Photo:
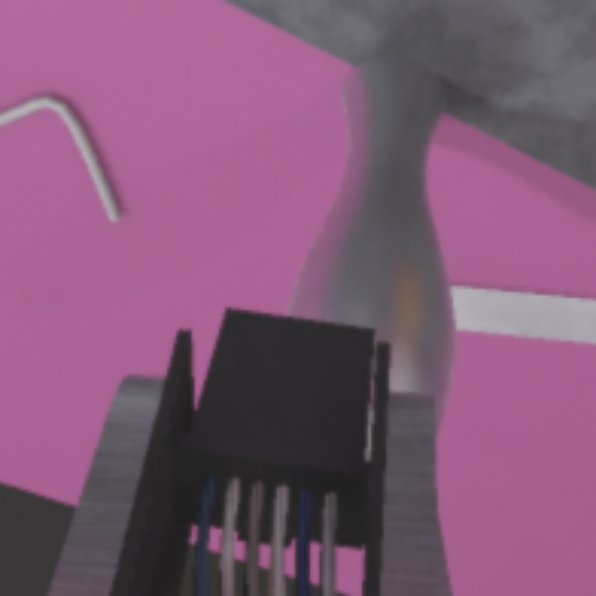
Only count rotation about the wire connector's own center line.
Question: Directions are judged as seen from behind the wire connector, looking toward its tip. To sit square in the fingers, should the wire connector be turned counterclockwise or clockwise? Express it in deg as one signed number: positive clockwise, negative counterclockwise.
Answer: -5
